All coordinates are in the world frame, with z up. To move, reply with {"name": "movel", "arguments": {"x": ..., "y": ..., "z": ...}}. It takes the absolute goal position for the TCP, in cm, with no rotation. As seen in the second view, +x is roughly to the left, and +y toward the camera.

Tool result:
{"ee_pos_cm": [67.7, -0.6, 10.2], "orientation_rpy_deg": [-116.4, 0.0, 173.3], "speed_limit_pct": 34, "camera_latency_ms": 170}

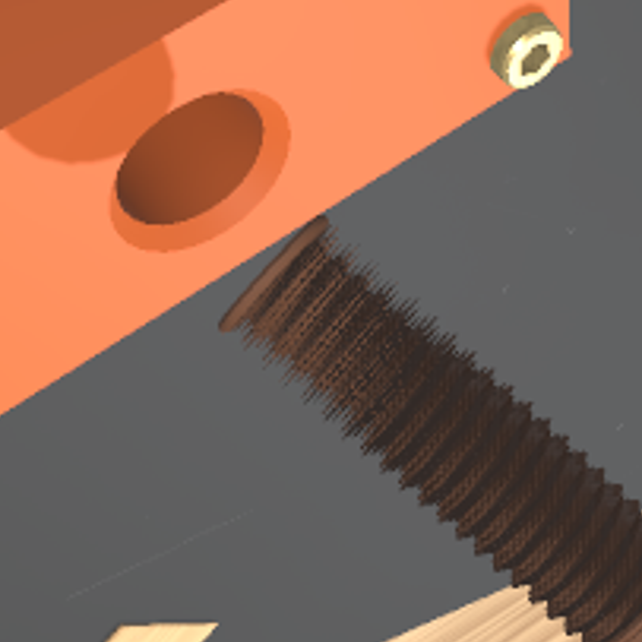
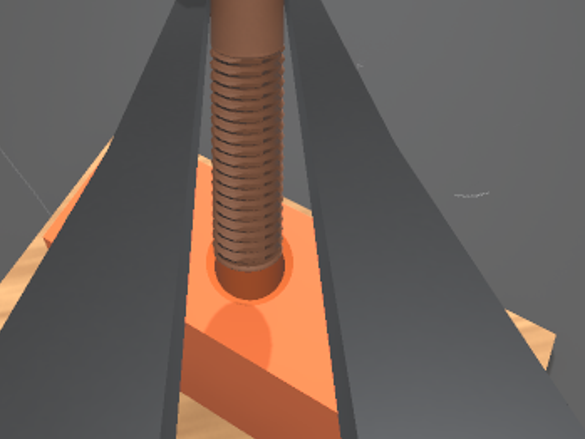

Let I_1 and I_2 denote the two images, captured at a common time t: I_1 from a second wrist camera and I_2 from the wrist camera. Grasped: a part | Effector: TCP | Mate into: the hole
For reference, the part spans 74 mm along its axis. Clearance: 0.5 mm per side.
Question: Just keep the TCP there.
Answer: {"name": "movel", "arguments": {"x": 67.7, "y": -0.6, "z": 10.2}}
